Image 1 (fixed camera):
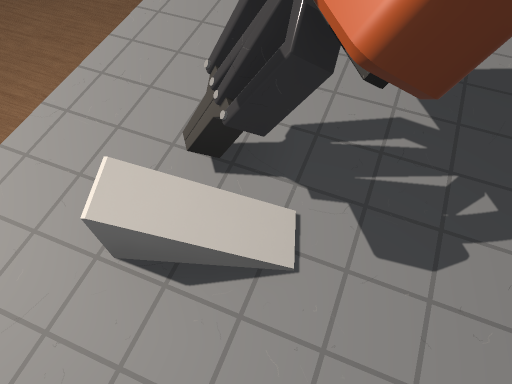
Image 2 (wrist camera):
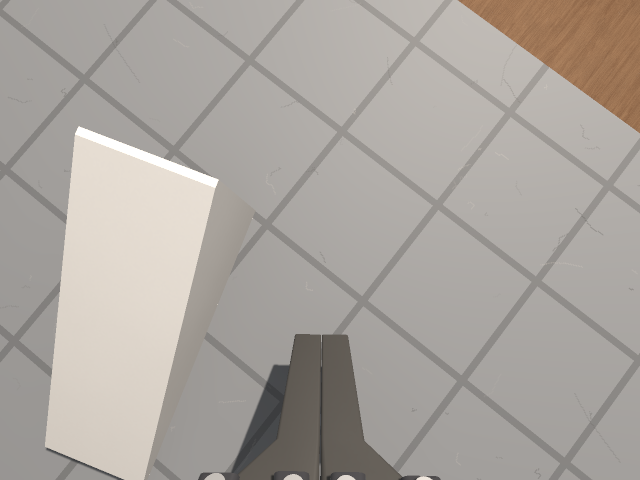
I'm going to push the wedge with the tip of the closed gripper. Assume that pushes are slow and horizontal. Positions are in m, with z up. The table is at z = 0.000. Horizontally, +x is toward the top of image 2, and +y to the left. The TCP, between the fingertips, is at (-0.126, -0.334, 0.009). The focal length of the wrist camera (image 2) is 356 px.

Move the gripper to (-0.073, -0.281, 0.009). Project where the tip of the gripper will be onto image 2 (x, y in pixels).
(155, 192)

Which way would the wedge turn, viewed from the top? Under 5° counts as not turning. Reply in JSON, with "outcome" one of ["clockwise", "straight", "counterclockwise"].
{"outcome": "counterclockwise"}

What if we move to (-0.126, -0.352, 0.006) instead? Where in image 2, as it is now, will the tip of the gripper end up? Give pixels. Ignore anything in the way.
(376, 357)

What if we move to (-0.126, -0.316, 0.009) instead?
(261, 361)
